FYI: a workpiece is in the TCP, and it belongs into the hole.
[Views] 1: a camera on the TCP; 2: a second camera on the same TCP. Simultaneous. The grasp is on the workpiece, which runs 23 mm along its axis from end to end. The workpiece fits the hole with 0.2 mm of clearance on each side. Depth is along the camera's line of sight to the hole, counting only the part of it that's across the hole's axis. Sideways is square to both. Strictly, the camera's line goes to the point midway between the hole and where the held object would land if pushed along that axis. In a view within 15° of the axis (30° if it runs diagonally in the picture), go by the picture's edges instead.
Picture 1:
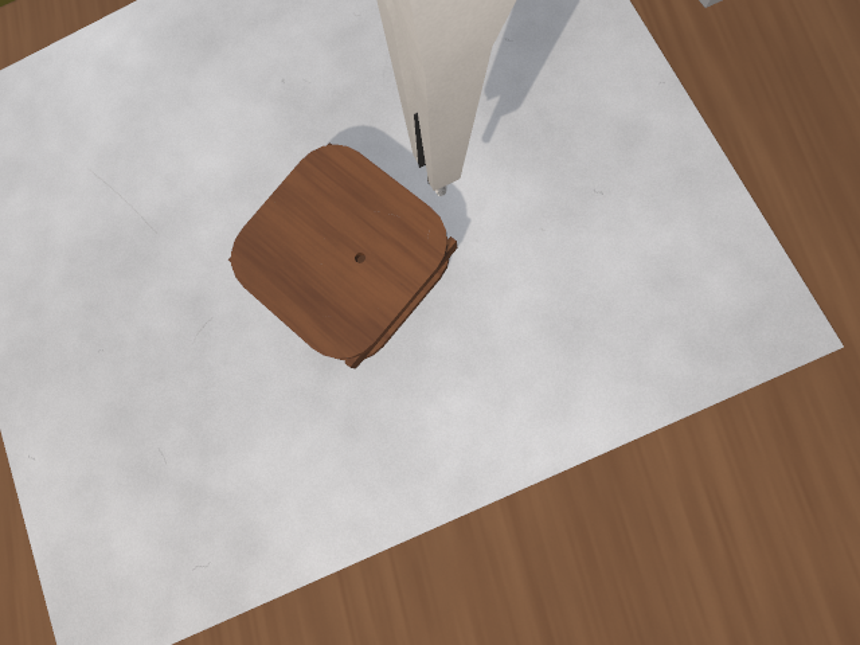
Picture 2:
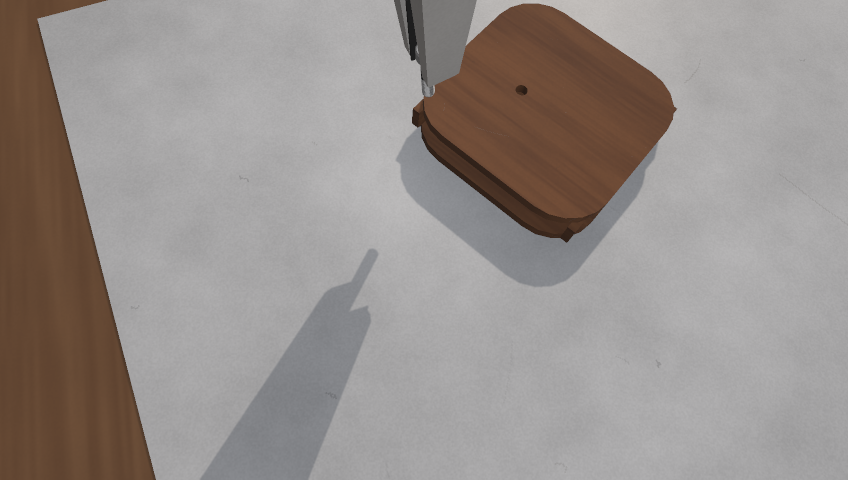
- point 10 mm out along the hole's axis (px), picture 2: [528, 71]
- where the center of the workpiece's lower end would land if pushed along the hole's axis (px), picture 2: [424, 128]
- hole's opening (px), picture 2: [521, 90]
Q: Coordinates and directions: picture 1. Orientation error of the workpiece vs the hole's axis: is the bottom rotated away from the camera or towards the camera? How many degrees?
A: Can't tell exactly from this view: probably between 17° towards and 15° away. I'd look again from closer, or from another side.
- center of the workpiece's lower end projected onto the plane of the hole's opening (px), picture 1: [446, 212]
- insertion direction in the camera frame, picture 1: [0.12, 0.15, 0.98]
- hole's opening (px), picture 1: [360, 257]
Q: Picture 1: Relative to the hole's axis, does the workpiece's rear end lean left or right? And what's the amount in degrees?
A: Unclear from this view: probably between 1° right and 33° right. A closer look or another angle would help.
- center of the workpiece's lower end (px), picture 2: [428, 91]
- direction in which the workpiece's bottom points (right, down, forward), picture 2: [0.03, 0.26, 0.96]
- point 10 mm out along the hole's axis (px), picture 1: [353, 250]
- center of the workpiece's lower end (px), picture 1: [440, 191]
